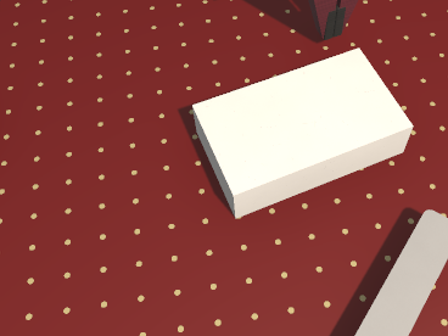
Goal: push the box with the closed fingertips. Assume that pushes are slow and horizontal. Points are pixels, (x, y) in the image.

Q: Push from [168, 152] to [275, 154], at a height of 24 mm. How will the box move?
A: It slides, and turns counterclockwise by about 10° (seen from above).
